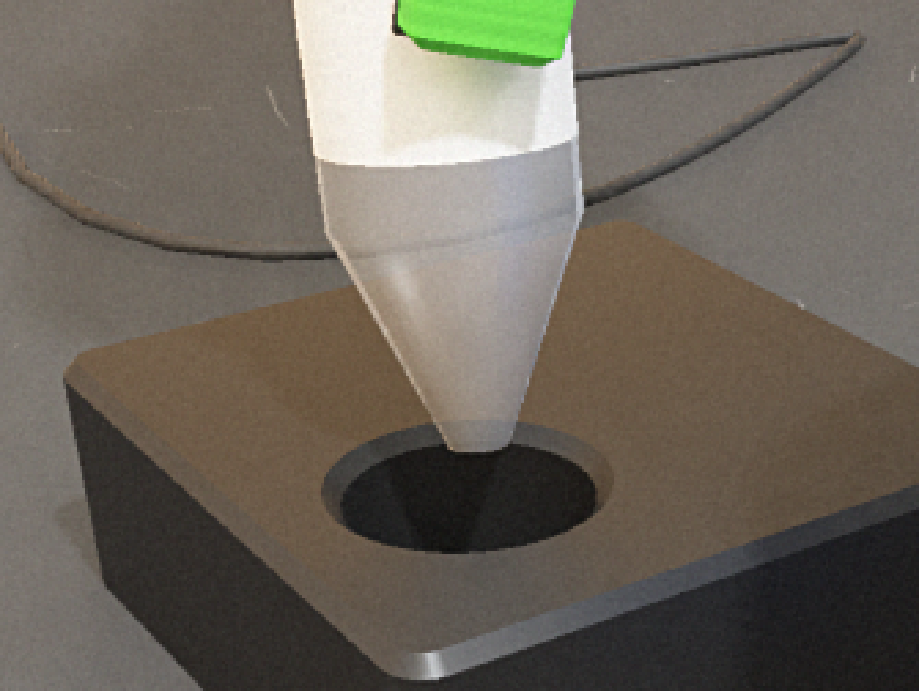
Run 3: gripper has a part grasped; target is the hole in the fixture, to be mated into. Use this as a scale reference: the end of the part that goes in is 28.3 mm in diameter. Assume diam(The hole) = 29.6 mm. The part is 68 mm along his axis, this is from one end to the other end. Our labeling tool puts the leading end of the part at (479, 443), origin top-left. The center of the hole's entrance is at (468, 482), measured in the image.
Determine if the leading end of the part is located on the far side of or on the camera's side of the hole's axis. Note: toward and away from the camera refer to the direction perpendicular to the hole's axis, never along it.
Far side
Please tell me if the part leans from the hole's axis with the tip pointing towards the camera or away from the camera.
Towards
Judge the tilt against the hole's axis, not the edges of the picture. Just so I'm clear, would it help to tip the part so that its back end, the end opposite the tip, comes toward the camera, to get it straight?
Yes
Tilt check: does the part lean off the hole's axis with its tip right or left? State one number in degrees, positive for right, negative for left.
2
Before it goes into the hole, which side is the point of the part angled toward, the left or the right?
It's angled toward the right.
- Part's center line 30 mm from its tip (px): (450, 176)
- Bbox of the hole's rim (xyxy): [339, 426, 596, 544]
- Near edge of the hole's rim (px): (472, 543)
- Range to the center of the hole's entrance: 23.4 cm
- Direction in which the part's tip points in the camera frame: [0.06, 0.88, 0.47]
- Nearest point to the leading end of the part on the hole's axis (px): (466, 457)
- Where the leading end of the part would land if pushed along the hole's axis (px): (480, 467)
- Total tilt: 9°
